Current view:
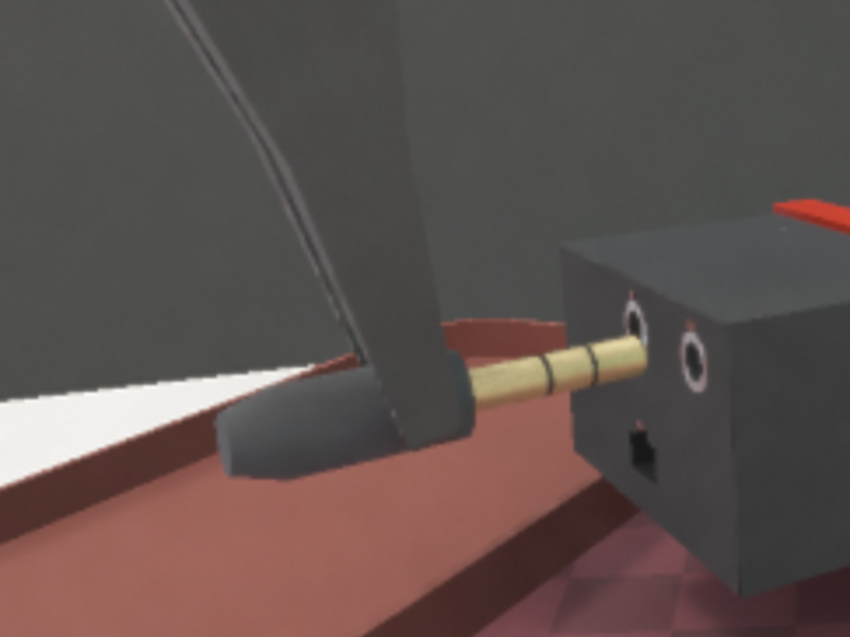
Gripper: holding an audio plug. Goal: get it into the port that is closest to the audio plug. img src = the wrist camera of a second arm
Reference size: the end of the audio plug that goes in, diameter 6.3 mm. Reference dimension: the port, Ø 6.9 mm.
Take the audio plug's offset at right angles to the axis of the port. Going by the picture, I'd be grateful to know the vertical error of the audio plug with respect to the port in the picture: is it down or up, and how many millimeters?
Up, 2.8 mm
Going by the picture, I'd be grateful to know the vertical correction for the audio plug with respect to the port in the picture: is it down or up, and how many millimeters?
Down, 2.8 mm
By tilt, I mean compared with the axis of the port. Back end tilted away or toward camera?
toward
